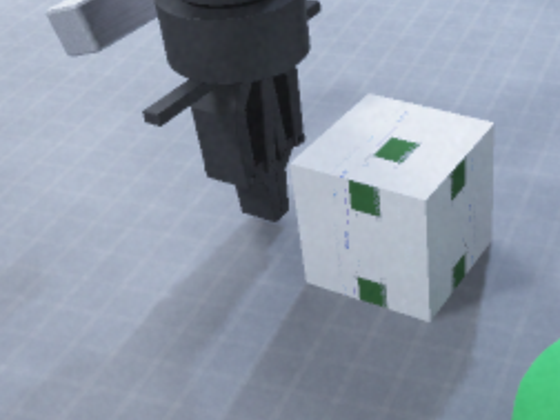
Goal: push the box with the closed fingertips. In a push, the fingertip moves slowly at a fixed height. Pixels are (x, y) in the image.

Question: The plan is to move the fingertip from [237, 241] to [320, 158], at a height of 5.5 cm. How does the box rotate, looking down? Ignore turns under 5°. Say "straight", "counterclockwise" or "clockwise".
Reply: clockwise
